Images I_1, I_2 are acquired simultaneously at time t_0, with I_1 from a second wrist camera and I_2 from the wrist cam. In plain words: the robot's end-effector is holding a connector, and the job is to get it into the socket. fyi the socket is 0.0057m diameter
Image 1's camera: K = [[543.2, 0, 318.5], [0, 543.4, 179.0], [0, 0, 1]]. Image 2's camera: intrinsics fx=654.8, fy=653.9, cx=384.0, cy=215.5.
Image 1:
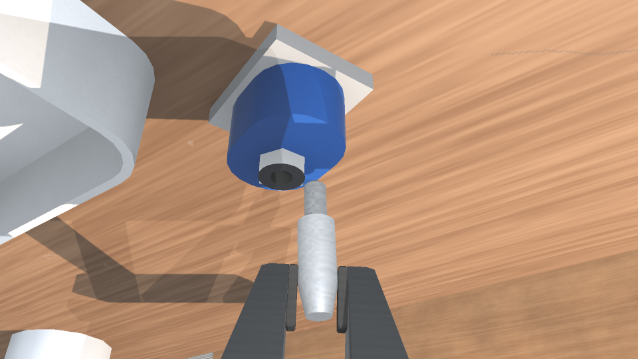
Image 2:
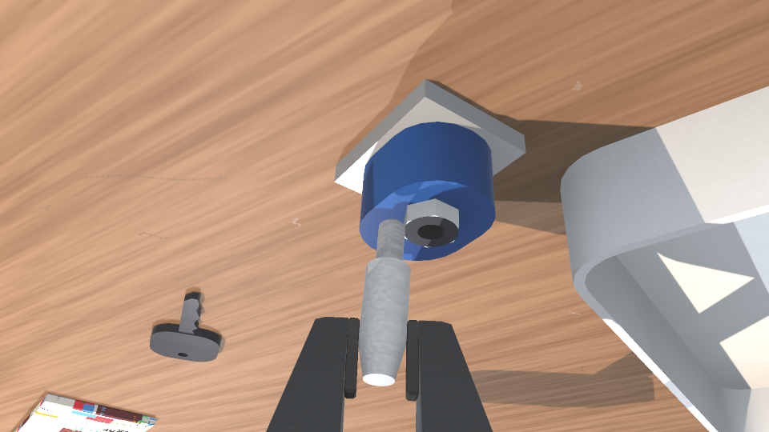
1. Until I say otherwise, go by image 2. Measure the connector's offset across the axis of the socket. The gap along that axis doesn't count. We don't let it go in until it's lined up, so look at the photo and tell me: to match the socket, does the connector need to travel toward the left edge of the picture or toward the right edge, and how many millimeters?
Toward the right edge, 8 mm
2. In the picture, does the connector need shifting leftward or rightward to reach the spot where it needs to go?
It needs shifting rightward.
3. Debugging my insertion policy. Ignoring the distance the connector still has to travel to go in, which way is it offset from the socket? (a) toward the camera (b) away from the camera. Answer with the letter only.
a
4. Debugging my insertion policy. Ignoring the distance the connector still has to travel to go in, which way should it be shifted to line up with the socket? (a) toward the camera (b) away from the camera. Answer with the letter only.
b
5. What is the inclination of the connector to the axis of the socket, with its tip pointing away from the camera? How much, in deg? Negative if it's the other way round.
1
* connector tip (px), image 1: (314, 184)
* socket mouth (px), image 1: (281, 177)
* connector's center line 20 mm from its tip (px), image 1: (317, 257)
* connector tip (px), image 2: (392, 223)
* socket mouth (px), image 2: (430, 232)
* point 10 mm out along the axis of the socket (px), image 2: (430, 272)
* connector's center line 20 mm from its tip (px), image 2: (384, 309)
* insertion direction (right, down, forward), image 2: [0.04, -0.82, 0.57]
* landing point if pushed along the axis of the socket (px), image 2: (392, 223)
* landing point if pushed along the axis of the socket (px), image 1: (314, 183)
